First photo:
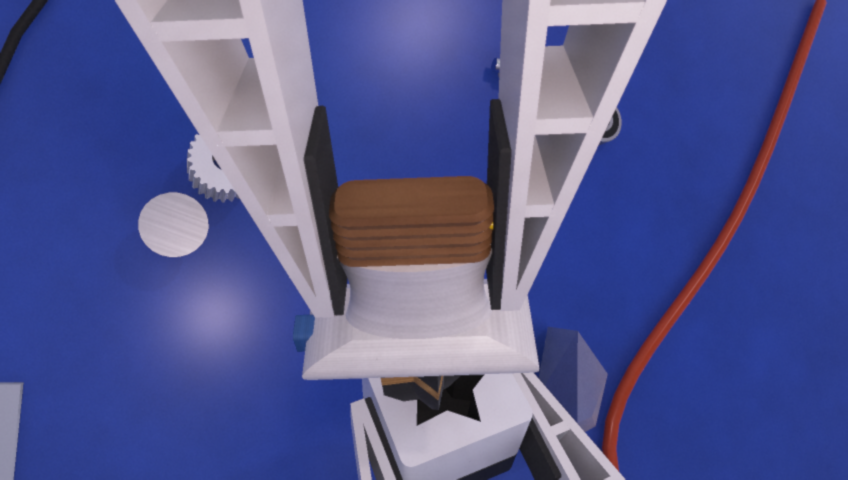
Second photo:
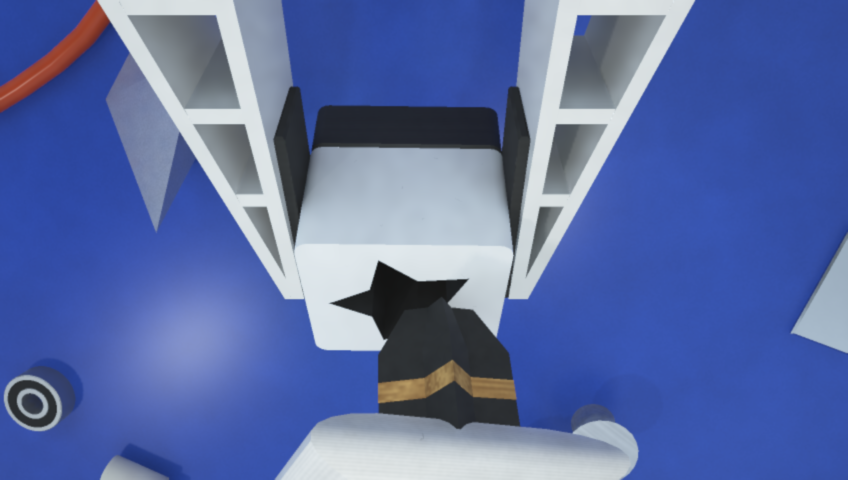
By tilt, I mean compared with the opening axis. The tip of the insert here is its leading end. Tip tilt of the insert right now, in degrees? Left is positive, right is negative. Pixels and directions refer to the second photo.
+3.5°
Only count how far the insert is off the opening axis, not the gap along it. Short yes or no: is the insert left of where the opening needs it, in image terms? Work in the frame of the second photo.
No
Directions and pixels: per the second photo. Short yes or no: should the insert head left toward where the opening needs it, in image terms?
Yes
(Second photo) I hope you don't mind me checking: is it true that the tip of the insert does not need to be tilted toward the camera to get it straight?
Yes
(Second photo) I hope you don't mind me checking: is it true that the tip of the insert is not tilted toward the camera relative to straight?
No
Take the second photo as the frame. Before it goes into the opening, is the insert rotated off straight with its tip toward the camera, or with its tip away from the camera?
It's rotated with its tip toward the camera.
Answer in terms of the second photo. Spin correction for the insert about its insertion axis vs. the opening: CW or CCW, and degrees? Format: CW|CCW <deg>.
CCW 21.8
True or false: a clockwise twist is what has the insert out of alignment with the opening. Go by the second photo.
True
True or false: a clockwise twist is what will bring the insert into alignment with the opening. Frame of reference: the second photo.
False
